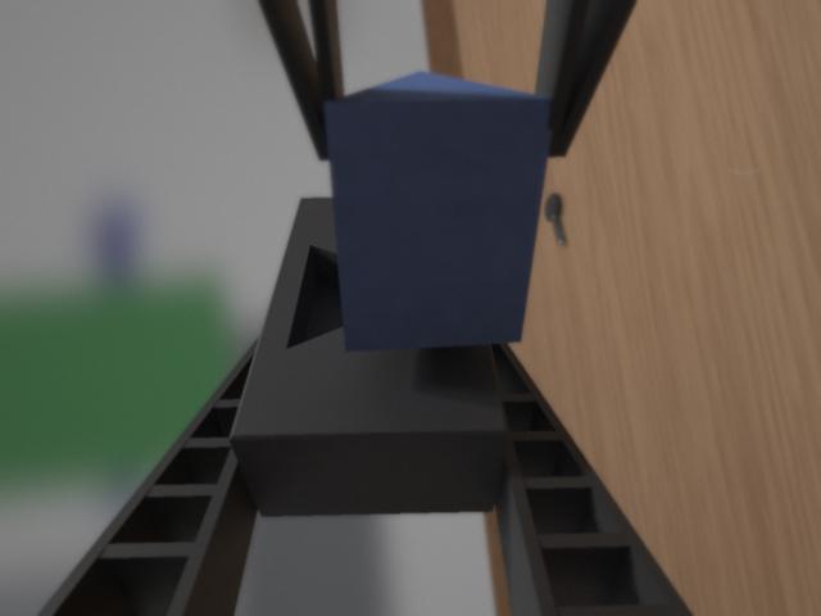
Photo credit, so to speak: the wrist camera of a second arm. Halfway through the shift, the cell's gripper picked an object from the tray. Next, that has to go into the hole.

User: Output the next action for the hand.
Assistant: Swing the object's back end 9° nearer to the camera, pivoting on its leading end. Twist it 26° anticlockwise, as seen from its back end. Shift the object 13.7 mm to the left and 12.1 mm further from the camera. Then push it straight in.
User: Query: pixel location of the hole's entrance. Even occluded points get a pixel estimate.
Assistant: (346, 290)
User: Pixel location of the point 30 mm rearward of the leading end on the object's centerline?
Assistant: (432, 125)
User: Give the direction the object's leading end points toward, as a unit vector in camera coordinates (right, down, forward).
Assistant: [0.00, 0.85, 0.53]
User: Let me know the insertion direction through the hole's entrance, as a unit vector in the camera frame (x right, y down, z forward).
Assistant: [0.01, 0.76, 0.65]
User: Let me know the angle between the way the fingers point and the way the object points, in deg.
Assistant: 8°
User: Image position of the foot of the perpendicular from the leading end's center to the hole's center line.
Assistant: (344, 276)
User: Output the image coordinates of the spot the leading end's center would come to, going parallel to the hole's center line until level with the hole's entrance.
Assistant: (428, 332)
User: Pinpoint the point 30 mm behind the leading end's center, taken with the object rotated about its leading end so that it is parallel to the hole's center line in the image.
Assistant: (432, 137)
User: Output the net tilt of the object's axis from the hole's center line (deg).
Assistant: 9°
